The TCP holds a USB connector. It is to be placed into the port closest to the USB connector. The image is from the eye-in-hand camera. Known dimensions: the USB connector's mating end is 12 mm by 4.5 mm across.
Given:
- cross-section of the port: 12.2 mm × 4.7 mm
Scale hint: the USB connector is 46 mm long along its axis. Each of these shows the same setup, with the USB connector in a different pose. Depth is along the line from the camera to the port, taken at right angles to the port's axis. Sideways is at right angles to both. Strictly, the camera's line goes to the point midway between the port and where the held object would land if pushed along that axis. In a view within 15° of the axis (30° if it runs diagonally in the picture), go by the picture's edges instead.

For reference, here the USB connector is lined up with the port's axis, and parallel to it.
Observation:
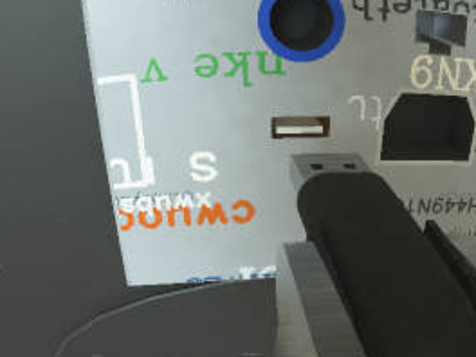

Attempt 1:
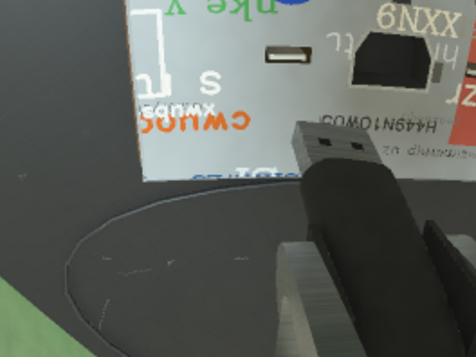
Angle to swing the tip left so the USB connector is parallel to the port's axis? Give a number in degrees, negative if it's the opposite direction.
4
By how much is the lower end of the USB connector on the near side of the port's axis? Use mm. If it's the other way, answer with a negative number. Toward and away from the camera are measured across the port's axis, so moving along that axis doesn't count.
4.1
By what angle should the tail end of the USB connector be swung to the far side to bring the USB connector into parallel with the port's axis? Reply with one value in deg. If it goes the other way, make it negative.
-6
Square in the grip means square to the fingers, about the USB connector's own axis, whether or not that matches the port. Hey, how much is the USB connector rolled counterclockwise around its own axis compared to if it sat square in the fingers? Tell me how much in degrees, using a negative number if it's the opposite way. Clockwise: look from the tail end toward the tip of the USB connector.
-9
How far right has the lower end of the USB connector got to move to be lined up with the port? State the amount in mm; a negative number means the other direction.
1.4
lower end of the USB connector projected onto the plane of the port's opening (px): (276, 44)

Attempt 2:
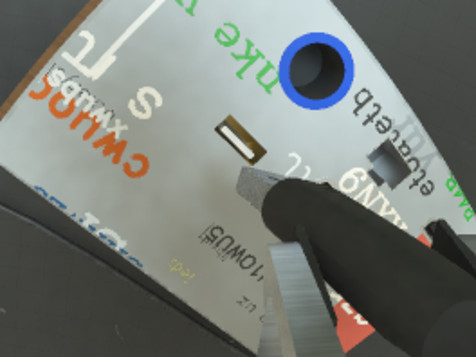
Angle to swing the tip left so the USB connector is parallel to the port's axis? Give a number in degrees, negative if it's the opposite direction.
-12
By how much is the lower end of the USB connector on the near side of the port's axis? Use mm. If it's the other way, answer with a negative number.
0.0
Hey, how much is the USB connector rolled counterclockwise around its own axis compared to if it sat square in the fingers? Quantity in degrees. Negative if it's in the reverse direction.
-20
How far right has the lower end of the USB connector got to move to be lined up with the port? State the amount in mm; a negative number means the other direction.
-0.1
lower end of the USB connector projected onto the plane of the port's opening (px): (241, 140)

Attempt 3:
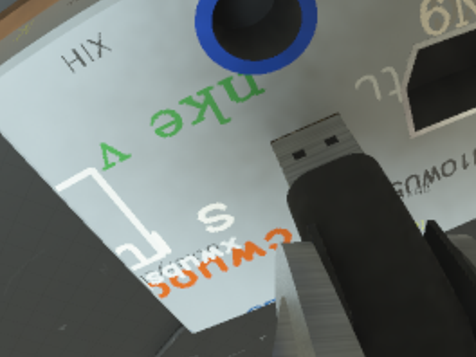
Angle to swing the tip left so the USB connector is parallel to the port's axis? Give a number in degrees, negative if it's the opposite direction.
0
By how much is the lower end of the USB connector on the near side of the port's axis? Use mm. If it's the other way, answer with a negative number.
0.1
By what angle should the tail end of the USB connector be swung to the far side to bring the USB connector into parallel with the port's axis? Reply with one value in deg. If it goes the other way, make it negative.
0
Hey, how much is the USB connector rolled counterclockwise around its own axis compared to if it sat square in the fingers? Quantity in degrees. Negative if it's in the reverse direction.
23
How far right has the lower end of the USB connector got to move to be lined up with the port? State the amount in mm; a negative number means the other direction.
0.1
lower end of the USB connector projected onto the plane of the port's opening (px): (308, 137)
